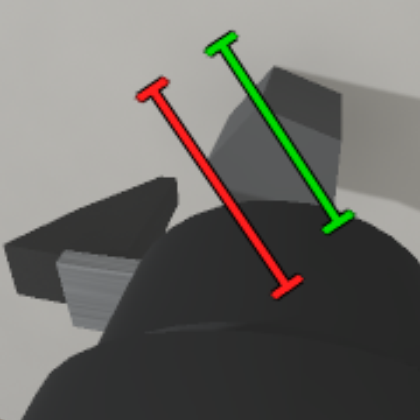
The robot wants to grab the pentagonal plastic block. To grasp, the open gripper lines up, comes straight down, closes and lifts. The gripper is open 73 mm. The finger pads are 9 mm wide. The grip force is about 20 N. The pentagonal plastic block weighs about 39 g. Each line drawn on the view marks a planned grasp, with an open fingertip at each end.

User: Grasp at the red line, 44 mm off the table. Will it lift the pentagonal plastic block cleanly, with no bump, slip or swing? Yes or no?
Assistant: No
